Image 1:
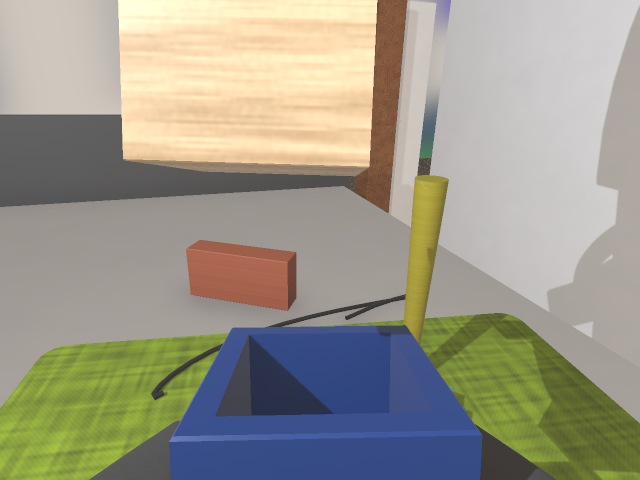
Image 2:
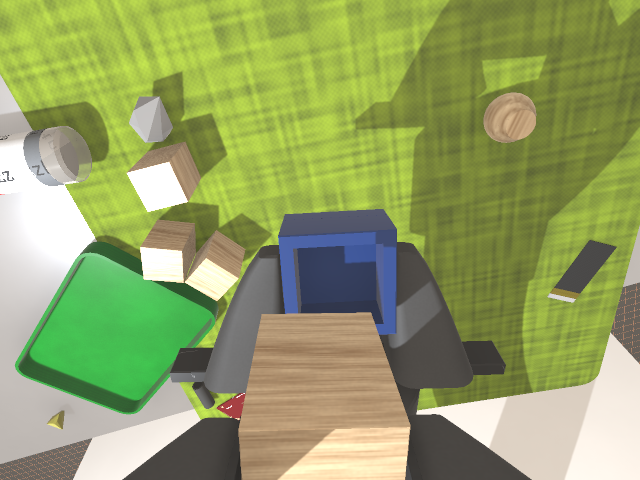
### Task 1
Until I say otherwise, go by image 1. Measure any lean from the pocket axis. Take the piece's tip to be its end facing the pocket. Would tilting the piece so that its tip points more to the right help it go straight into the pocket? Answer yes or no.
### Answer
yes
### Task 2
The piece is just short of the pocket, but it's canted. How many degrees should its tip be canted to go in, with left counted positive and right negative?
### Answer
-2°
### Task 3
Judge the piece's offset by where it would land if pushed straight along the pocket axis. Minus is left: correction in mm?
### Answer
7.7 mm
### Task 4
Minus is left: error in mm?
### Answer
-7.7 mm
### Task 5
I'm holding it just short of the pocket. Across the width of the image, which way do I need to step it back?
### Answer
To the right.
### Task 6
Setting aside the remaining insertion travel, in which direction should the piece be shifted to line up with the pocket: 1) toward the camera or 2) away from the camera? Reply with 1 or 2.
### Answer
2
